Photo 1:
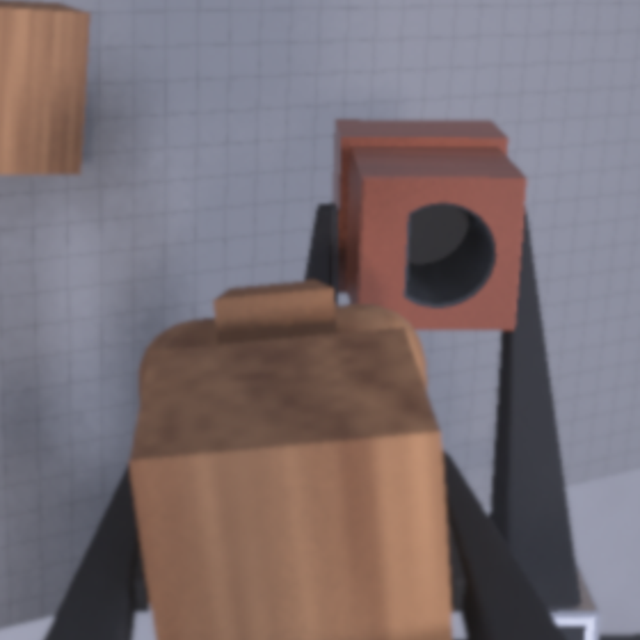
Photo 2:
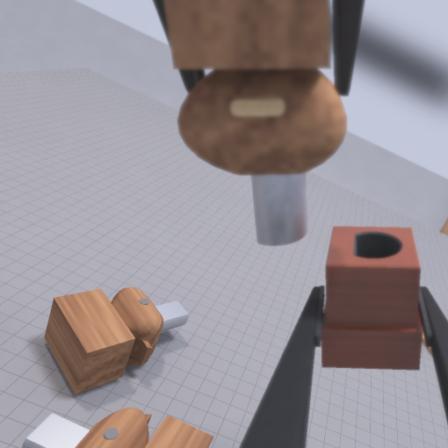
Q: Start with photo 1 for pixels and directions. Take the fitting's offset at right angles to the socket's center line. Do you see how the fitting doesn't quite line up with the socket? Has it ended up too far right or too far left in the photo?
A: It's ended up too far left.
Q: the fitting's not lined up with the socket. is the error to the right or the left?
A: to the left
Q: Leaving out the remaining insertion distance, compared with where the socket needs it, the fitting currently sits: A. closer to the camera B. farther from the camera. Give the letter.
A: B
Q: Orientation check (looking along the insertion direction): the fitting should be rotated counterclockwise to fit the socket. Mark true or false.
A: False
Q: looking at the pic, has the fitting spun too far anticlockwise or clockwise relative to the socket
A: anticlockwise
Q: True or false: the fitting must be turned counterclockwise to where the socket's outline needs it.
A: False
